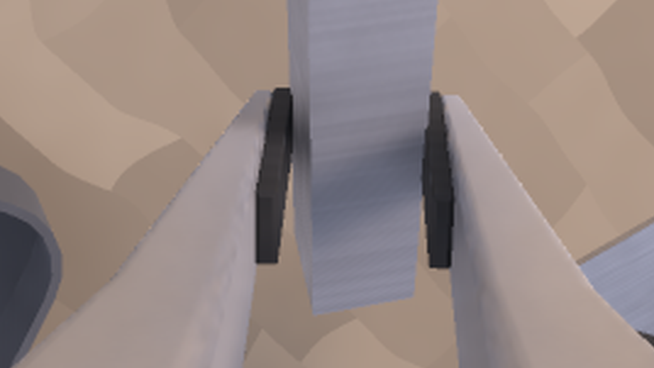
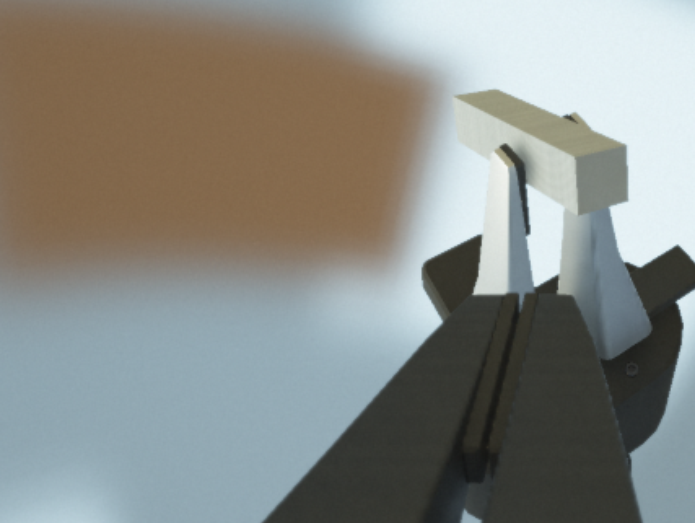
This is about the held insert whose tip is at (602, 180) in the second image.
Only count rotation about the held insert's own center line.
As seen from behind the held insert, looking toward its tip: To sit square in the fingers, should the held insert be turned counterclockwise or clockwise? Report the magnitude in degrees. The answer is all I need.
clockwise, 13.4°
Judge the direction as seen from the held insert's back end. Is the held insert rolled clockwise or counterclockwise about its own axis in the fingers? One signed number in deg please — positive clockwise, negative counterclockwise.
-13.4
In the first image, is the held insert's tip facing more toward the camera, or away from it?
away
